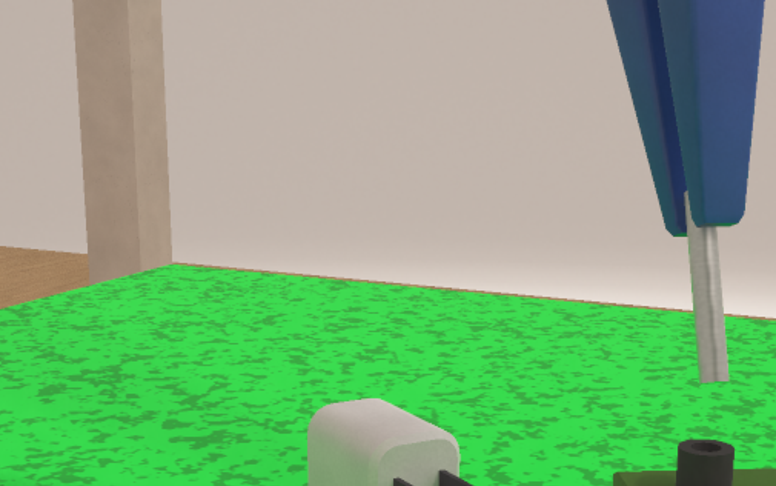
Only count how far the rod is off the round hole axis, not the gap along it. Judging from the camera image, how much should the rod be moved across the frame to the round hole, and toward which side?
1 mm toward the left
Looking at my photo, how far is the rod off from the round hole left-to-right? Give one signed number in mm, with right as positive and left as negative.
+1 mm
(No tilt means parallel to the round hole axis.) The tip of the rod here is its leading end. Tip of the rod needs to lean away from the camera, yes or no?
Yes
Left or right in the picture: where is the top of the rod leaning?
Left
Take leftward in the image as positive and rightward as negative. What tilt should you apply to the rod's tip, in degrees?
8°
